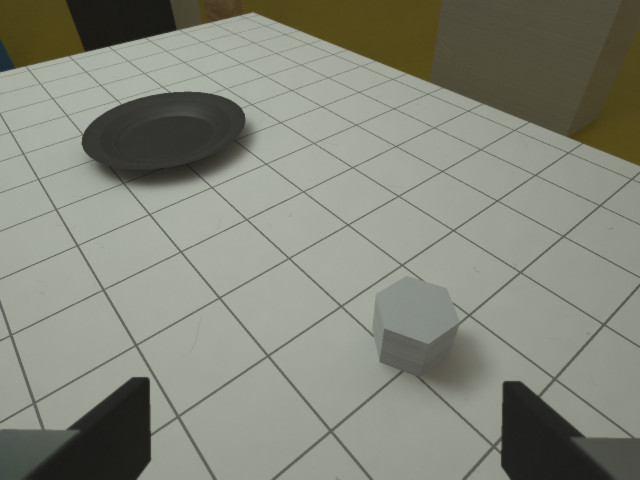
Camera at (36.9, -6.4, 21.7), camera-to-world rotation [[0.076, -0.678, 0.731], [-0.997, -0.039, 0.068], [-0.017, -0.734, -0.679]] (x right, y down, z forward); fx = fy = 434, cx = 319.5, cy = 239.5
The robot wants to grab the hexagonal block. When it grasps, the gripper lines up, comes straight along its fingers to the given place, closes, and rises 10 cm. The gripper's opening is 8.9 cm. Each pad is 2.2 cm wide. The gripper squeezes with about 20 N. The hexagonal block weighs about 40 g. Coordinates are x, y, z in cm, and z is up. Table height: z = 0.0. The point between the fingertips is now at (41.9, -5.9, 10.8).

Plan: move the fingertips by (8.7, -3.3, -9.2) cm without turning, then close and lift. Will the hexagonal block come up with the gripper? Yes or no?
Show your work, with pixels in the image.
Open fingertips: (314, 341) and (480, 343)
Their height above the table: 1.6 cm
Way in: clear.
The fingers overlap it by 1.9 cm from their tips.
Width at the pads: 3.9 cm
Once gripped, the pads press on it head-on.
Weight: about 40 g
Center of mass: (412, 325)
The pads can hold that.
Answer: Yes

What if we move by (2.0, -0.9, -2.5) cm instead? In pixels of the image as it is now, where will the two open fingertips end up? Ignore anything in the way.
(223, 395) and (495, 398)

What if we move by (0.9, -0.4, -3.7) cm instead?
(205, 443) and (477, 447)
